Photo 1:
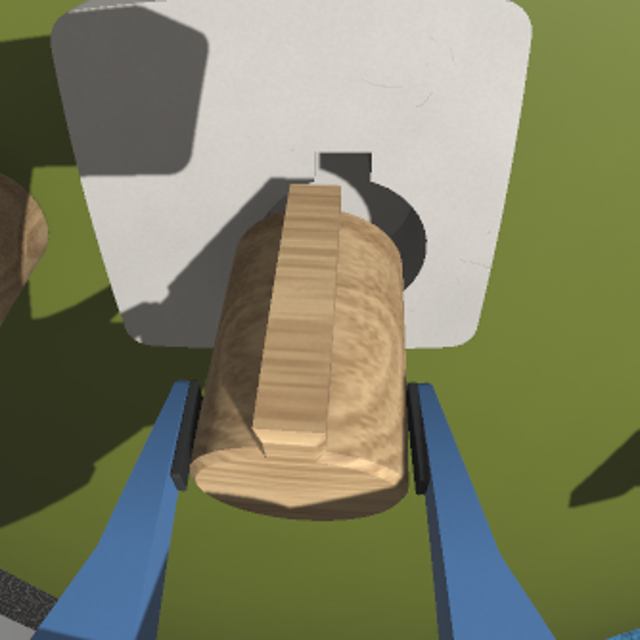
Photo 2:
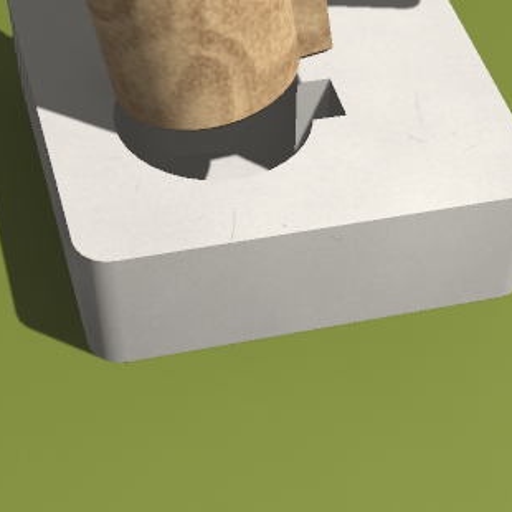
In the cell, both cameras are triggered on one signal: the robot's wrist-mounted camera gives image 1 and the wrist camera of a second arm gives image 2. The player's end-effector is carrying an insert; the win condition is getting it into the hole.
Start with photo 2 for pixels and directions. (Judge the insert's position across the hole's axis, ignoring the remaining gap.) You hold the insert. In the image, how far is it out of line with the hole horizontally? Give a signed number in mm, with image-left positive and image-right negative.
+0.8 mm

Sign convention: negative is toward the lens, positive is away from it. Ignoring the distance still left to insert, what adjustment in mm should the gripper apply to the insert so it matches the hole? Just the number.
-4.7

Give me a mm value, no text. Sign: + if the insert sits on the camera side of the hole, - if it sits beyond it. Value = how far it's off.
-4.7

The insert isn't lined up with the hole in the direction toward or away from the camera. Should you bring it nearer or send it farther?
Nearer

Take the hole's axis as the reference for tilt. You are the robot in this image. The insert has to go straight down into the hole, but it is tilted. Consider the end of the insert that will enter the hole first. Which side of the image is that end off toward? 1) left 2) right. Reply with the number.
2

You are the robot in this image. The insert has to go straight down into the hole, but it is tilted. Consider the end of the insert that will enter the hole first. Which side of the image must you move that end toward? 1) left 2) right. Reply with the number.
1
